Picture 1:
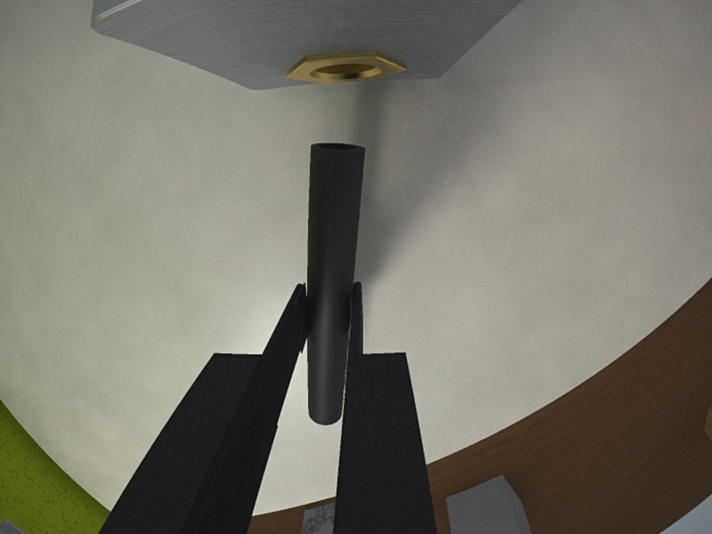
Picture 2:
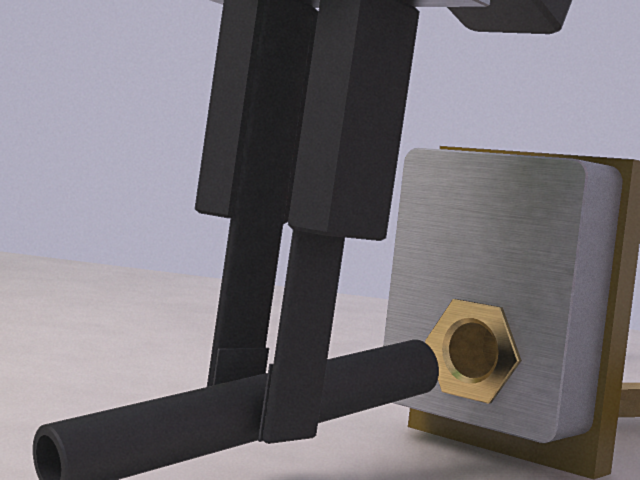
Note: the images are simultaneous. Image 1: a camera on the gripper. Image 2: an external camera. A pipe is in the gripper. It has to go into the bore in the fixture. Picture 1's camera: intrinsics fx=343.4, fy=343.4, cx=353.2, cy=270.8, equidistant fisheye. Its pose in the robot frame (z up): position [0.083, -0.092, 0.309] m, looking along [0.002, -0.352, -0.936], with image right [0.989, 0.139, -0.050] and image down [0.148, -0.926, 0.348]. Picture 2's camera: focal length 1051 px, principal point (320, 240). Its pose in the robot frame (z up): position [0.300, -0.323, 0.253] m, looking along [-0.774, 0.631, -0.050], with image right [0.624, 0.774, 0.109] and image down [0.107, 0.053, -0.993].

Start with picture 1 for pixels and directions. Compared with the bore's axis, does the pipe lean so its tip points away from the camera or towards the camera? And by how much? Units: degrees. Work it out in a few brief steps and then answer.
If it were straight, the pipe would be seen about 89° from end-on
It's seen about 98° from end-on
Its back end leans 98 - 89 = 9° away from the camera, so its tip points towards the camera
=> Towards, 9 degrees
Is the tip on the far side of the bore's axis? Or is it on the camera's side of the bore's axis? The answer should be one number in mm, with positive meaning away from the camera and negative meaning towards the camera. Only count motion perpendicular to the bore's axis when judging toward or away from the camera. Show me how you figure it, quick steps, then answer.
Picture 1: tip at (338, 146), bore at (345, 72)
Picture 2: tip at (418, 366), bore at (469, 350)
Let g be the gap along the axis, d the offset away from picture 1's camera, and s the offset to the right in picture 1
s ≈ -3.4 mm
In picture 1 it looks 23.0 mm out along the axis: 0.97 g + 0.22 d = 23.0
In picture 2 it looks 3.4 mm across the axis (down is positive): 0.94 d + 0.33 s = 3.4
Solving: g = 22.6 mm, d = 4.8 mm
=> 4.8
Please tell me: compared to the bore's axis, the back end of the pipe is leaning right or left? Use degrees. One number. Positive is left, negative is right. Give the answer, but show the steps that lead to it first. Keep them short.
Tip at (338, 146)
50 mm back along its center line: (330, 285)
If it were straight, that would be at (346, 295)
The difference has a component of 16.9 px left
At about 2.81 px/mm, that's 16.9 / 2.81 = 6.0 mm
Its back end leans asin(6.0 / 50) = 7° that way, so its tip points right
=> 7
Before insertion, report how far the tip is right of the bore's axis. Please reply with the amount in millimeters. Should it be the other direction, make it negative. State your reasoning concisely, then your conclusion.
Tip at (338, 146), bore at (345, 72)
Gap along the axis ≈ 22.5 mm
Pushed straight in, it lands at (334, 76)
Its miss has a component of 11.5 px left
Scale that way ≈ 3.35 px/mm
Offset = 11.5 / 3.35 = 3.4 mm
=> -3.4
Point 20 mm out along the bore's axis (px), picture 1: (349, 137)
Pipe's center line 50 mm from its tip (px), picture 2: (295, 398)
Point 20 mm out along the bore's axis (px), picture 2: (435, 353)
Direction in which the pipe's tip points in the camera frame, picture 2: [0.75, -0.10, 0.66]
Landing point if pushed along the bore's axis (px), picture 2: (458, 362)
